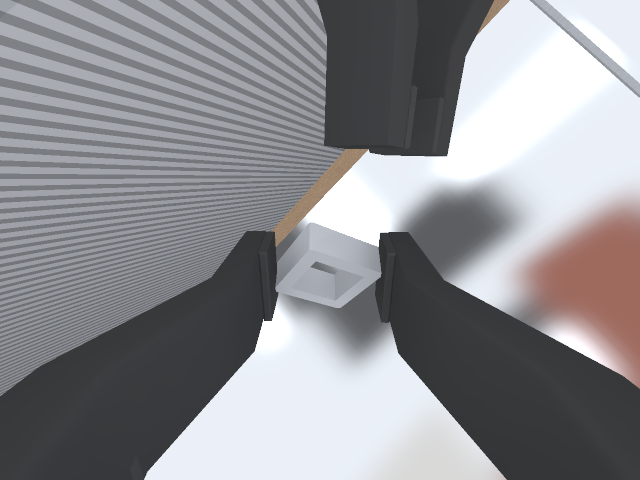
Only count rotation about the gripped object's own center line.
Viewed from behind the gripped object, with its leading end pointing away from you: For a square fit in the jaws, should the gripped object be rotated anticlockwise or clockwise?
Anticlockwise

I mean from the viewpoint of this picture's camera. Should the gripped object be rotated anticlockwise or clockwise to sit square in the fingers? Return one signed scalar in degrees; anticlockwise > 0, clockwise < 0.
30

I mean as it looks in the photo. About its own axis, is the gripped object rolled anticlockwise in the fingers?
No
